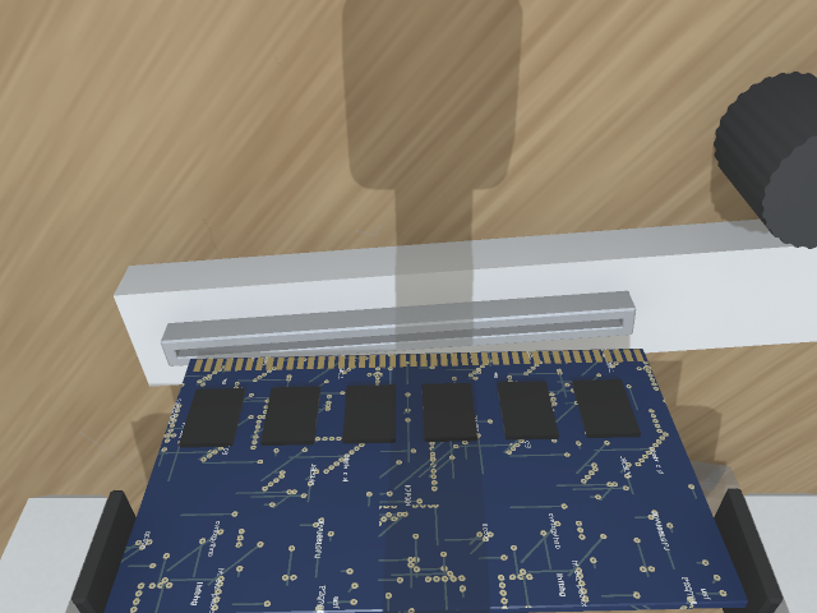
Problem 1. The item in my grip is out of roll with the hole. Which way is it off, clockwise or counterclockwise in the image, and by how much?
Clockwise, by 3°.
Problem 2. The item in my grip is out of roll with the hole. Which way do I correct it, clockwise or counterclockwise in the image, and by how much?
Counterclockwise, by 3°.
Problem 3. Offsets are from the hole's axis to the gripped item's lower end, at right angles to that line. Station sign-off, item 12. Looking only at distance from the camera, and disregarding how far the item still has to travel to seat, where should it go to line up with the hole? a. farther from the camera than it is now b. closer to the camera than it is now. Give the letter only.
b
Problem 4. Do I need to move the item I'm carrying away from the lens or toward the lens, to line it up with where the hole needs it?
I need to move it toward the lens.
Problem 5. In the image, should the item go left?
Yes
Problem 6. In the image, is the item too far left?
No
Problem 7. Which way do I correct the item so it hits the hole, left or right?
left
